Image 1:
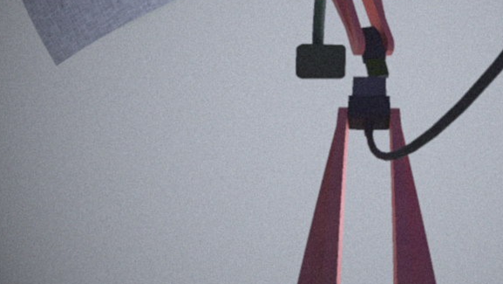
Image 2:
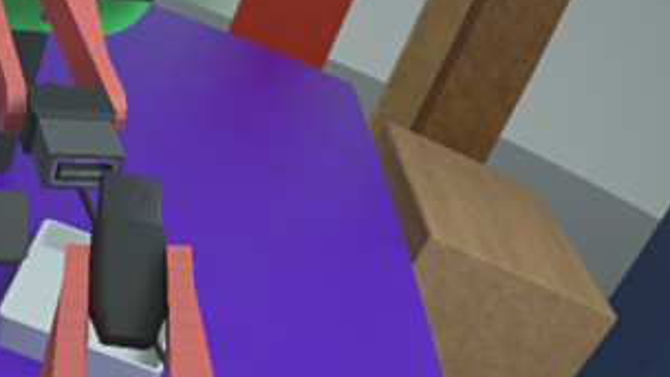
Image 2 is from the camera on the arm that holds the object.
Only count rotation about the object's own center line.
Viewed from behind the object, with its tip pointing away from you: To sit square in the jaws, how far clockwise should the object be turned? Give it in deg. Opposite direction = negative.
-16

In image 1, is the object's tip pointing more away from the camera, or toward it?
Toward

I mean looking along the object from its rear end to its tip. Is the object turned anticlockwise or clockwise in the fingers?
Clockwise

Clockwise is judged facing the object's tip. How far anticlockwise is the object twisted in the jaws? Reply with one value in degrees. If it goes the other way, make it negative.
16

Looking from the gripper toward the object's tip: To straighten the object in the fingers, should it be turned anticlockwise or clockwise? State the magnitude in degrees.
Anticlockwise, 16 degrees
